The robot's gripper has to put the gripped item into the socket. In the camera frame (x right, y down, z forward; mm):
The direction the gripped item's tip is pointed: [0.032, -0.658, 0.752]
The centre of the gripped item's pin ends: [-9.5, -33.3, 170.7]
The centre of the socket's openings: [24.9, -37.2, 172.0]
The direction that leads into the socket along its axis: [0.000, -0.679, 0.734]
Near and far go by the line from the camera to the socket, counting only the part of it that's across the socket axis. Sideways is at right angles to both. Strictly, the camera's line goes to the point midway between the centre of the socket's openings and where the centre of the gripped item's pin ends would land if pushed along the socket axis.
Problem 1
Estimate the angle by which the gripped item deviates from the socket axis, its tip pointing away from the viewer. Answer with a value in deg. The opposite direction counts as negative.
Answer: 2
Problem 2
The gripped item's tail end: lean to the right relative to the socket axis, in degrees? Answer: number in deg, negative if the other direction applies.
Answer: -2
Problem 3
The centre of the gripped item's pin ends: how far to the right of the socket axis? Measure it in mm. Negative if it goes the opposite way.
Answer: -34
